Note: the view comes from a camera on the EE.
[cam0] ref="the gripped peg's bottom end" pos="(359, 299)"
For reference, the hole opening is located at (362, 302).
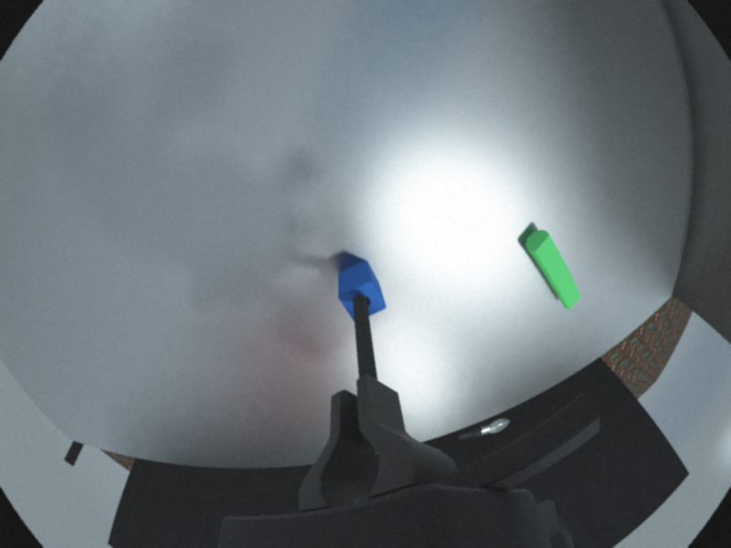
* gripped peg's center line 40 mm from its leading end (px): (367, 368)
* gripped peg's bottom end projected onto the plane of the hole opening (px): (359, 297)
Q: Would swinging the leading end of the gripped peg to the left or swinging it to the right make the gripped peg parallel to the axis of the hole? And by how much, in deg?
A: left, 1°
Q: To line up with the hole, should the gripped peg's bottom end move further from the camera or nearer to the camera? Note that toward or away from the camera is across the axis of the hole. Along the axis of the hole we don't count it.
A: further
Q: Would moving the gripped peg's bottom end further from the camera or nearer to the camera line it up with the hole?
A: further
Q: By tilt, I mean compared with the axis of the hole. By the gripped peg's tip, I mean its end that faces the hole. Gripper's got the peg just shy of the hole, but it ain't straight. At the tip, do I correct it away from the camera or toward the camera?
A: Away
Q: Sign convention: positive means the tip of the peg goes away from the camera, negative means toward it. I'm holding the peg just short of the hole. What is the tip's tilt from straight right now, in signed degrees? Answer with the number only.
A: -9
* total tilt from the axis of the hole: 9°
